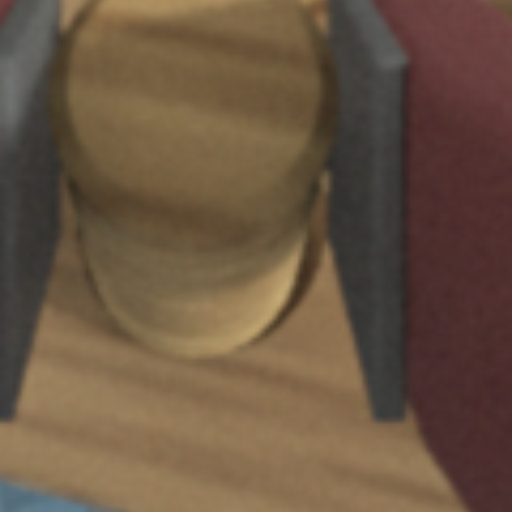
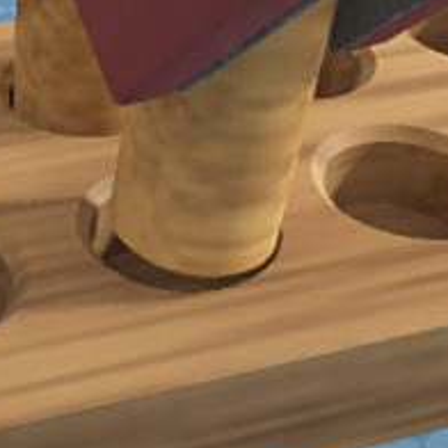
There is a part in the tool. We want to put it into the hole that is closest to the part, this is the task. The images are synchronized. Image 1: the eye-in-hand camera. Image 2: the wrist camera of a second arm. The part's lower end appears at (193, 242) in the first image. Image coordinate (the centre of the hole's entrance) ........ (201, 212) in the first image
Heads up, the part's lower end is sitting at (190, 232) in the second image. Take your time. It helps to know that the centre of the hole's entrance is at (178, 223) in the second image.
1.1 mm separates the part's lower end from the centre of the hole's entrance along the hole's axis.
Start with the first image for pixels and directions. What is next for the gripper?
Swing the part's top 5 degrees to the left and 2 degrees further from the camera, pivoting on its tip. Shift the part 1.9 mm to the right and 3.0 mm further from the camera. Then slide it straight in.

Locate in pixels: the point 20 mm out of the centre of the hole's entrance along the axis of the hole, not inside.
(183, 153)

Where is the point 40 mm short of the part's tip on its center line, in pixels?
(193, 114)

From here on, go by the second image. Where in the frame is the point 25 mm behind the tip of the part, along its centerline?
(223, 76)

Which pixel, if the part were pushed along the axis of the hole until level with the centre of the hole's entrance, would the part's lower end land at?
(189, 239)

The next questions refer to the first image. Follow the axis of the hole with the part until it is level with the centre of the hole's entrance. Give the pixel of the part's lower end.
(194, 245)

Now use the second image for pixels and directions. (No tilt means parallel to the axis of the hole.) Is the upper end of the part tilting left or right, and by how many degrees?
Right, 5 degrees

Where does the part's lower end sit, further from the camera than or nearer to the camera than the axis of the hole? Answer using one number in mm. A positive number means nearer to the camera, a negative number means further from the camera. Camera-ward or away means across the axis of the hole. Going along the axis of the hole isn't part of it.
3.1
